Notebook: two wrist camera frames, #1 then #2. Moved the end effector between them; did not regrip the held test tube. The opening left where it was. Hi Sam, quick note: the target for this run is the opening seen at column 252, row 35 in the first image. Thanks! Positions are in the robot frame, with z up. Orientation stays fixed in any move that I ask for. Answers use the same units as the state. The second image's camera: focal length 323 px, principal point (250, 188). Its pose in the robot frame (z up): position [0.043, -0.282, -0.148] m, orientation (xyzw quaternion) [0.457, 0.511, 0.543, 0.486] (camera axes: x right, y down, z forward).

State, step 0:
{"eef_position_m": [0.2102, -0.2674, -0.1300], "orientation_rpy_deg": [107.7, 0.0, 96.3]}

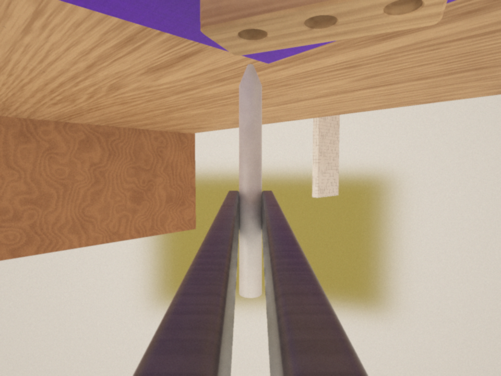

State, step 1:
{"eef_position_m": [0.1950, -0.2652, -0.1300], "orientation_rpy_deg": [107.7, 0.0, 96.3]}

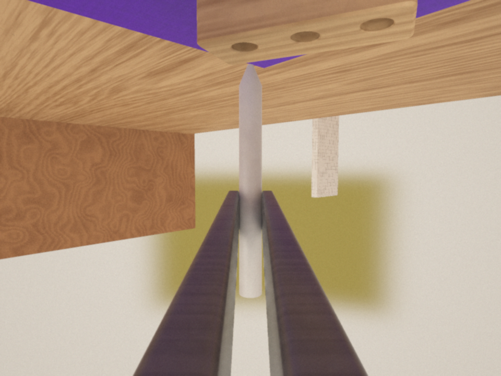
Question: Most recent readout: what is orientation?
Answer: [107.7, 0.0, 96.3]

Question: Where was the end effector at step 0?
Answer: [0.2102, -0.2674, -0.1300]

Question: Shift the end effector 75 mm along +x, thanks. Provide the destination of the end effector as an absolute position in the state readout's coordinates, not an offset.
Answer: [0.2700, -0.2652, -0.1300]
